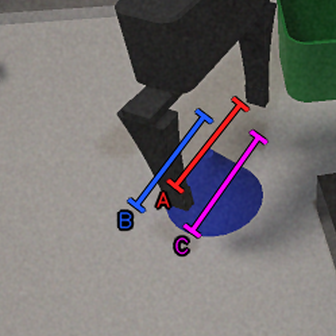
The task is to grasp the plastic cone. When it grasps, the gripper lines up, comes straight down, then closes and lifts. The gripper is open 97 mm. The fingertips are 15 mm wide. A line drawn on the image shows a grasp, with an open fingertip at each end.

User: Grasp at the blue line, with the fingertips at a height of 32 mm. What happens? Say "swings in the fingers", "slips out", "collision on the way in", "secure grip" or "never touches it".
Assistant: never touches it
